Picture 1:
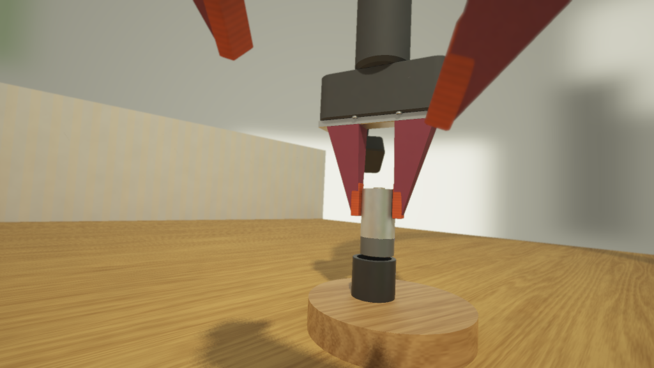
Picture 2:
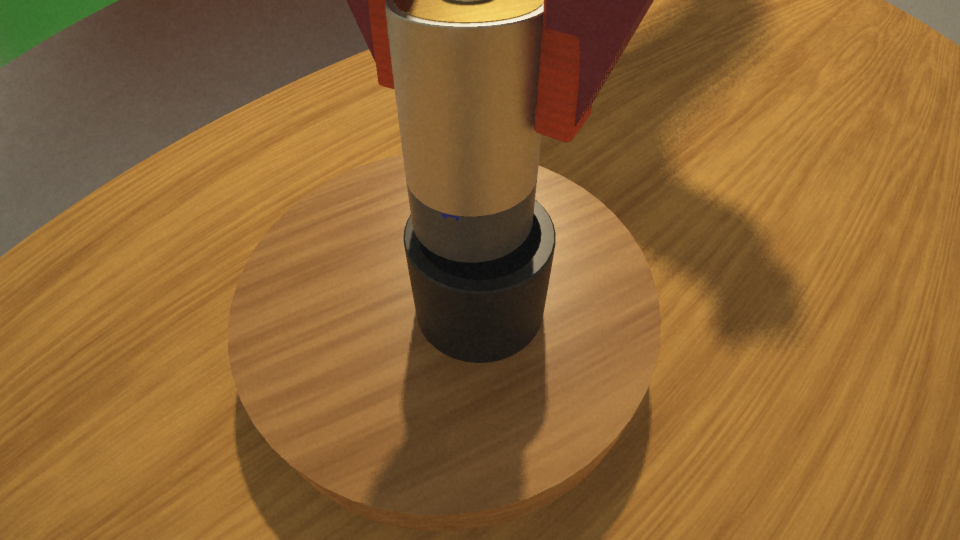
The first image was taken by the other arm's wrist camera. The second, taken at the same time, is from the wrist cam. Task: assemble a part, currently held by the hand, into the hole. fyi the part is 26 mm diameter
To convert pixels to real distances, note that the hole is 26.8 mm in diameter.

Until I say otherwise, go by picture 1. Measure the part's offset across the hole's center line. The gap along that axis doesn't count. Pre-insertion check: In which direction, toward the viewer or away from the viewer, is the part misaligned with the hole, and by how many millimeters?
Toward the viewer, 1.3 mm

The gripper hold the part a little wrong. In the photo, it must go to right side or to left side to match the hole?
Left side

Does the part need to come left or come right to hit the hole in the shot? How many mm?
Left, 1.9 mm

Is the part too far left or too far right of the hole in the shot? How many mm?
Right, 1.9 mm
